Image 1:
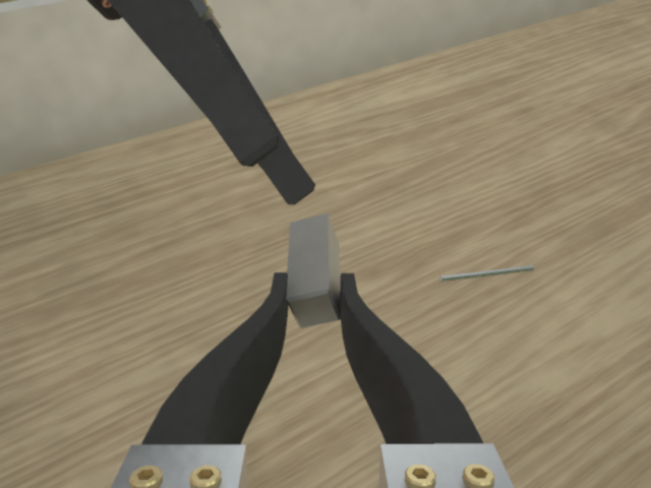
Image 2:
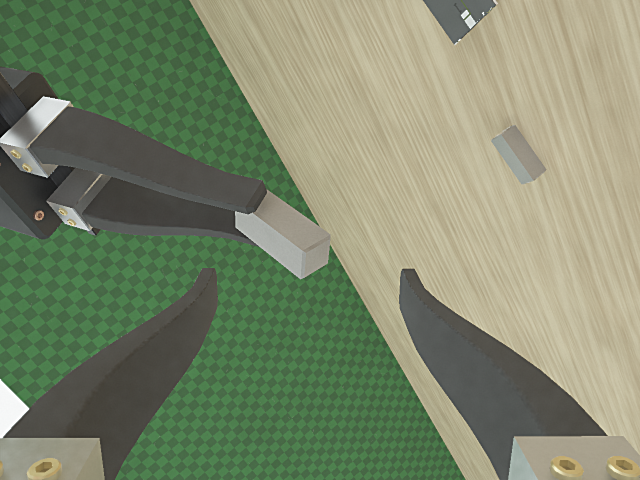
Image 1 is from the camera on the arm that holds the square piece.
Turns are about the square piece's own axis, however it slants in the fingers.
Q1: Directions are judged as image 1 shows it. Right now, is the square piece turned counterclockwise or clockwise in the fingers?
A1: counterclockwise
